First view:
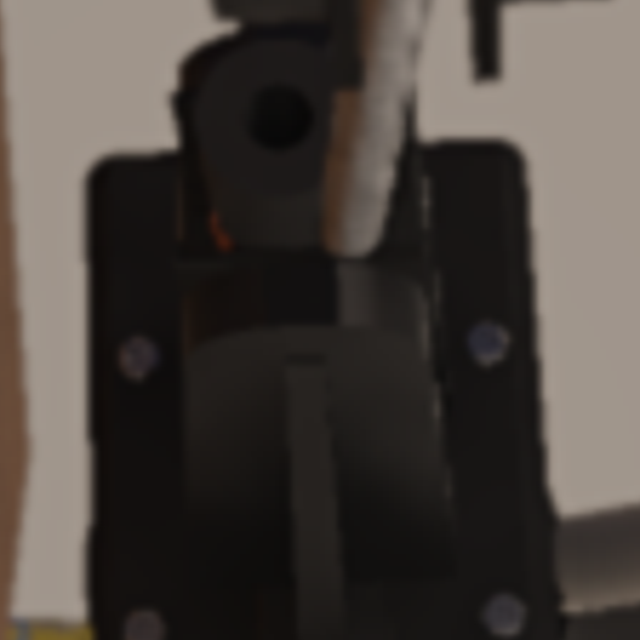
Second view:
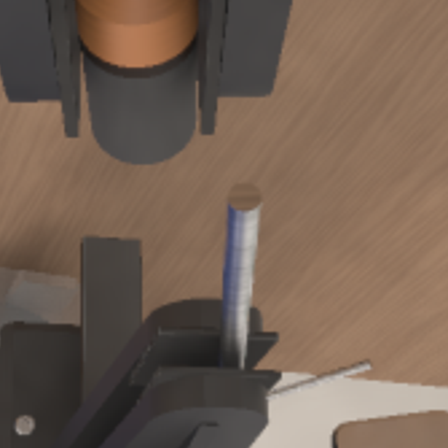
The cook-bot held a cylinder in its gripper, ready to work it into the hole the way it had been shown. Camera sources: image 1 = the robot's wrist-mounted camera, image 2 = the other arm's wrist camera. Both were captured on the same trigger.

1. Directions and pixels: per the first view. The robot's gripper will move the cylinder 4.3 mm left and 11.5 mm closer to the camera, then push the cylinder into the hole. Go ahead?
No. That move goes the wrong way. Swing the cylinder's rear end 3 degrees left, pivoting on its tip. Move the cylinder 4.3 mm left and 11.5 mm farther from the camera. Then push it straight in.
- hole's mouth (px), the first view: (278, 117)
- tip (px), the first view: (348, 226)
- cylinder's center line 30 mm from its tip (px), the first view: (383, 41)
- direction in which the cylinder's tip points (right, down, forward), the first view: [-0.06, 0.21, 0.98]
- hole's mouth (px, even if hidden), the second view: (143, 119)
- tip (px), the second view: (244, 196)
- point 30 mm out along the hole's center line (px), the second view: (151, 249)
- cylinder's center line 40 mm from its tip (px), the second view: (232, 349)
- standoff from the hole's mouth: 9.7 mm
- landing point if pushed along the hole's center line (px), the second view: (249, 149)
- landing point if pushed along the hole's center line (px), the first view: (349, 271)
